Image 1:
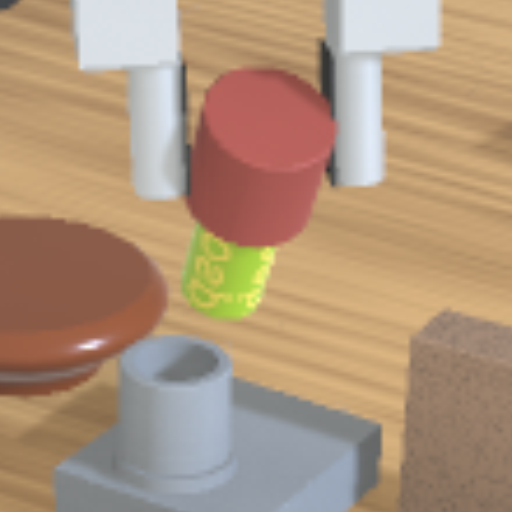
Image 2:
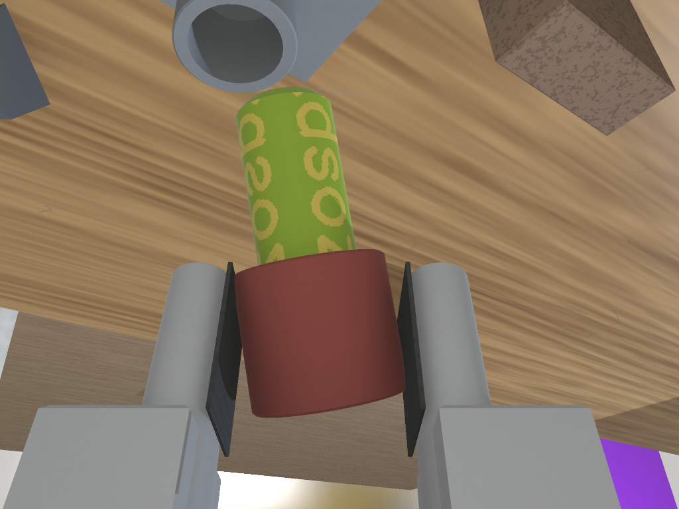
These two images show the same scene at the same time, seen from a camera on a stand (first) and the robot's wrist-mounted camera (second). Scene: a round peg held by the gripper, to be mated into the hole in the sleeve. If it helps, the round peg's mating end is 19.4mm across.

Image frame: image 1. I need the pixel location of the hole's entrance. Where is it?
[175, 360]
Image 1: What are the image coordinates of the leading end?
[219, 292]
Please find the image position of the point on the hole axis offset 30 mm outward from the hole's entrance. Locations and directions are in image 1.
[177, 244]
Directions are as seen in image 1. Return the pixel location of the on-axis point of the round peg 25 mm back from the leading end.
[239, 221]
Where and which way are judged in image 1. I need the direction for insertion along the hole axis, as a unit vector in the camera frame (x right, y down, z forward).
[-0.02, 0.79, 0.61]
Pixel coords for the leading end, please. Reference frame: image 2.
[282, 103]
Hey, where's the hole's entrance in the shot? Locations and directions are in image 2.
[235, 46]
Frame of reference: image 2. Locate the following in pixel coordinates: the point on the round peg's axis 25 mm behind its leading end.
[301, 224]
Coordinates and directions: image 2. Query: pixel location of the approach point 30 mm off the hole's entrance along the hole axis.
[228, 150]
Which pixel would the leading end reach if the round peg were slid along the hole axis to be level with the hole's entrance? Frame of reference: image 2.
[282, 45]
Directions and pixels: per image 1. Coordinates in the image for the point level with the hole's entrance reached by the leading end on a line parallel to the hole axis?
[217, 360]
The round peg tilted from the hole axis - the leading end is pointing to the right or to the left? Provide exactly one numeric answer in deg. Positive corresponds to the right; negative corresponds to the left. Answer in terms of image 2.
-11
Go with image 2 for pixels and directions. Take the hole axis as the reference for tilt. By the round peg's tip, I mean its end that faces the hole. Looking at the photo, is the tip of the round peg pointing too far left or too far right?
It's pointing too far left.
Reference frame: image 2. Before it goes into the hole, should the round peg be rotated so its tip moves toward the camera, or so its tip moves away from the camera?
It should be rotated so its tip moves away from the camera.
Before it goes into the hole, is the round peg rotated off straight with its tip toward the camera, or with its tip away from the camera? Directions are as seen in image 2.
It's rotated with its tip toward the camera.
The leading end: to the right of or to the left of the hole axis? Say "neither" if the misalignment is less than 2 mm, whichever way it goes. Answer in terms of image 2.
Right
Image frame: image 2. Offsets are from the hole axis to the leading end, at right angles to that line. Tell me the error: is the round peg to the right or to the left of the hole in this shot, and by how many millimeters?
To the right, 10 millimeters
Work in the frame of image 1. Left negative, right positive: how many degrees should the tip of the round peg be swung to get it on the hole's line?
10°
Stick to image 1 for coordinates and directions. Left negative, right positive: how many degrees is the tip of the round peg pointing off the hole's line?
-10°
